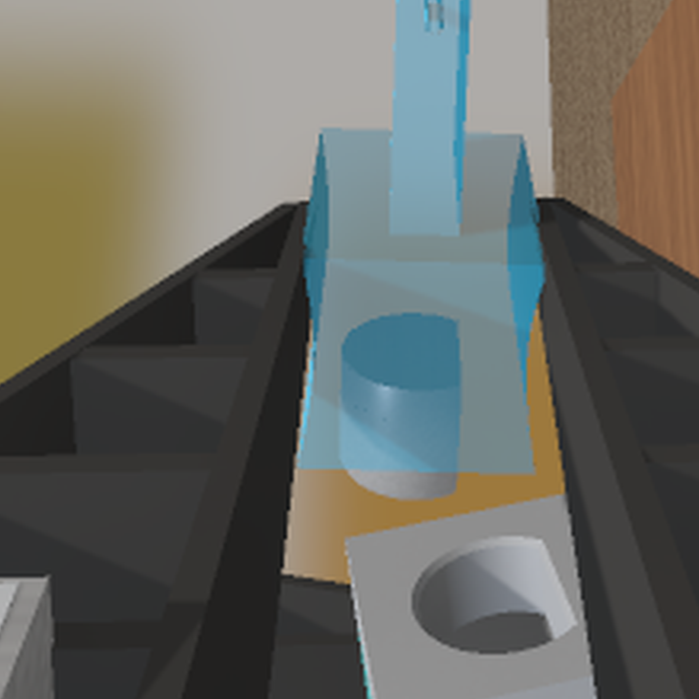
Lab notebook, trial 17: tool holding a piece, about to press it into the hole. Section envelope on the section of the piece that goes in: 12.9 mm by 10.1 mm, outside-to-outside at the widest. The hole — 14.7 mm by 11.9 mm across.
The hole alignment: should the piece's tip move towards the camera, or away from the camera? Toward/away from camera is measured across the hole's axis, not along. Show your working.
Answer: Tip at [412, 457], hole at [501, 591]
Gap along the axis ≈ 11.4 mm
Pushed straight in, it lands at [427, 571]
Its miss has a component of 30.1 px away from the camera
Scale that way ≈ 7.16 px/mm
Offset = 30.1 / 7.16 = 4.2 mm
So: towards
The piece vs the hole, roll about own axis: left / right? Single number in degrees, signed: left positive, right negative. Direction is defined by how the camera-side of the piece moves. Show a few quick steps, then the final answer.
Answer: Across its tip, its midline runs from [357, 455] to [467, 458]
Matched to the hole, that would run from [358, 460] to [466, 453]
So it's rolled about 9° left
So: 9
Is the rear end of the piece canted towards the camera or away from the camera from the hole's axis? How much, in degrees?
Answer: towards, 3 degrees
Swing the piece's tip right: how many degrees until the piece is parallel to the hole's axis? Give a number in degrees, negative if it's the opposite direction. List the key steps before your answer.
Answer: Tip at [412, 457]
30 mm back along its center line: [425, 136]
If it were straight, that would be at [369, 133]
The difference has a component of 55.1 px right
At about 12.12 px/mm, that's 55.1 / 12.12 = 4.5 mm
Its rear end leans asin(4.5 / 30) = 9° that way, so its tip points left
So: 9
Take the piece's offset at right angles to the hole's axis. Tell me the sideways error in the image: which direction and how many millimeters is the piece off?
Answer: Left, 6.2 mm
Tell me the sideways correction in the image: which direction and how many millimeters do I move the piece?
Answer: Right, 6.2 mm
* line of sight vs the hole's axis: 54 degrees
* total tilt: 9 degrees
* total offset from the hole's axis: 7.5 mm
